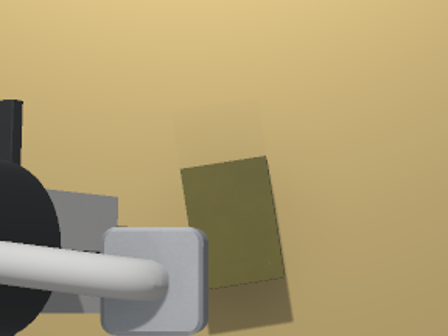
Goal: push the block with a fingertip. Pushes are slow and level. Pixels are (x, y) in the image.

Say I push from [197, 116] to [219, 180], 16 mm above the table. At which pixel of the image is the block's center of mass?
[233, 224]

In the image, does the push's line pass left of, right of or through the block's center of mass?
Through it

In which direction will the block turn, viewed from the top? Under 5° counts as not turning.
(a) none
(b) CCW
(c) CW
a
